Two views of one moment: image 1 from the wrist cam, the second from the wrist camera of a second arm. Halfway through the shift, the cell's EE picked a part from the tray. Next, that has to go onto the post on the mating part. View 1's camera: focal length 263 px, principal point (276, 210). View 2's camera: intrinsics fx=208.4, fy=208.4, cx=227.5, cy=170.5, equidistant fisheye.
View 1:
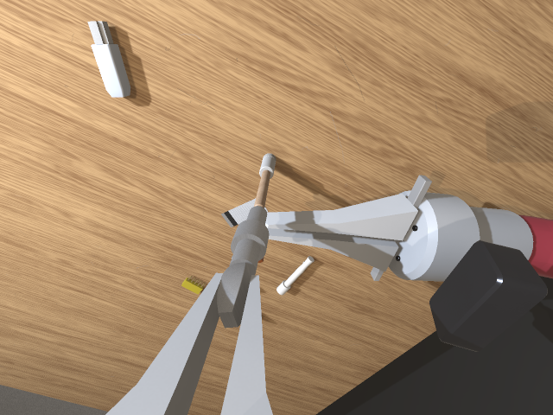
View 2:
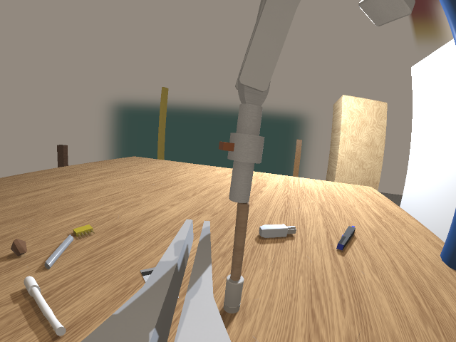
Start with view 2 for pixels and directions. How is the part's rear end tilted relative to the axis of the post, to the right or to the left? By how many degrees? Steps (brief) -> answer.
Leading end at (238, 200)
50 mm back along its center line: (249, 118)
If it were straight, that would be at (245, 118)
The difference has a component of 4.0 px to the right
At about 1.69 px/mm, that's 4.0 / 1.69 = 2.4 mm
Its rear end leans asin(2.4 / 50) = 3° that way, so its leading end points to the left
So: 3° right
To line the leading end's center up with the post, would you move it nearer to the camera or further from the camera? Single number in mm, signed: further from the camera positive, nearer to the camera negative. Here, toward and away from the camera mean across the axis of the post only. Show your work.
View 2: leading end at (238, 200), post at (243, 202)
View 1: leading end at (258, 213), post at (258, 209)
Let g be the gap along the axis, d the offset away from view 2's camera, and s the offset to the right in view 2
s ≈ -3.1 mm
In view 2 it looks 1.0 mm out along the axis: 0.95 g + 0.31 d = 1.0
In view 1 it looks 0.3 mm across the axis (right is positive): -1.0 d = 0.3
Solving: g = 1.2 mm, d = -0.3 mm
So: 0.3
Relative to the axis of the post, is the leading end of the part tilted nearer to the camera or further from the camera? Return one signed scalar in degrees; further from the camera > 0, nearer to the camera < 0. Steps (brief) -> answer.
If it were straight, the part would be seen about 72° from end-on
It's seen about 74° from end-on
Its rear end leans 74 - 72 = 2° further from the camera, so its leading end points nearer to the camera
So: -2
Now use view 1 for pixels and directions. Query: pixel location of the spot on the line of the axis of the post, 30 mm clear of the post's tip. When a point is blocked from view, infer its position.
(253, 235)
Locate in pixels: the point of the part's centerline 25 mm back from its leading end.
(252, 233)
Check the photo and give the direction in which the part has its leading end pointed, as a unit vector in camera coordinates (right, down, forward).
[0.08, -0.48, 0.87]
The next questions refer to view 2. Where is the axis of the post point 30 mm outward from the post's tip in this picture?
(248, 154)
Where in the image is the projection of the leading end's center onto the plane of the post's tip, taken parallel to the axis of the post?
(238, 201)
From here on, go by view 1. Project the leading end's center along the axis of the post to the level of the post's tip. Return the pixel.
(258, 212)
